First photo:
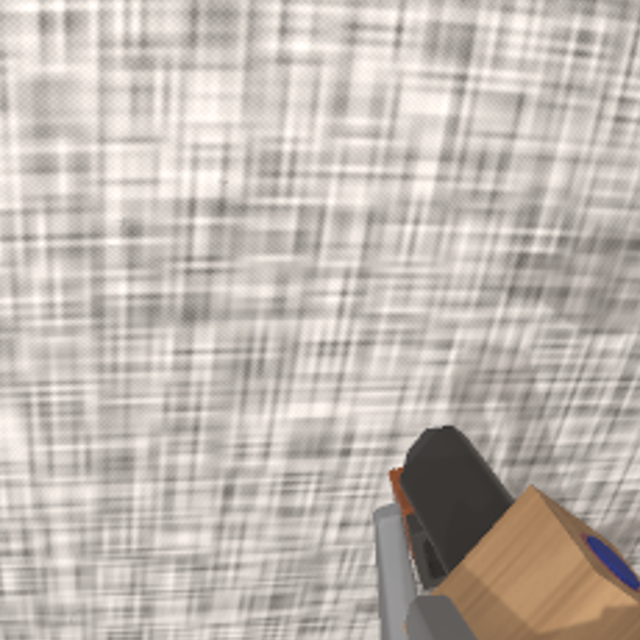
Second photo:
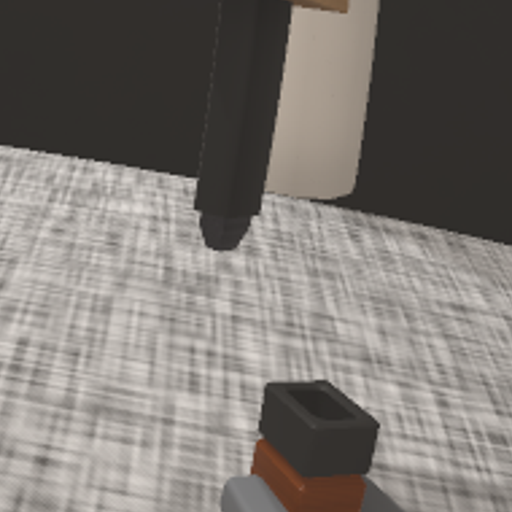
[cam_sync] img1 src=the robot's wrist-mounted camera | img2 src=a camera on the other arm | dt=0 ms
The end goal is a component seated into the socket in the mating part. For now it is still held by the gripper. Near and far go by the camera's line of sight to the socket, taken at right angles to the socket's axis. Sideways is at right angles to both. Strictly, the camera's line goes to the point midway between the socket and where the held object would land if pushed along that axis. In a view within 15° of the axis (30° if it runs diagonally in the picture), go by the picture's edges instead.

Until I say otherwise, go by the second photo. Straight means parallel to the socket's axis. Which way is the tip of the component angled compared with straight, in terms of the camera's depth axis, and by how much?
Toward the camera, 2.2°
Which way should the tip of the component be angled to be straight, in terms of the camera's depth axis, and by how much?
Away from the camera, 2.2°
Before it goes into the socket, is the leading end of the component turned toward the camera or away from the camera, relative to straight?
toward
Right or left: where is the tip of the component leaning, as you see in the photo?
left
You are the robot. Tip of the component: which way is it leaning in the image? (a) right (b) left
b
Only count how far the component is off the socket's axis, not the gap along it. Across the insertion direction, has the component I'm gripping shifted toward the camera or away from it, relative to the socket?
It has shifted away from the camera.
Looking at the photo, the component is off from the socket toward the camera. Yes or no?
No
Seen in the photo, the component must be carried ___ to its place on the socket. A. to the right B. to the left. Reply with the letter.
A
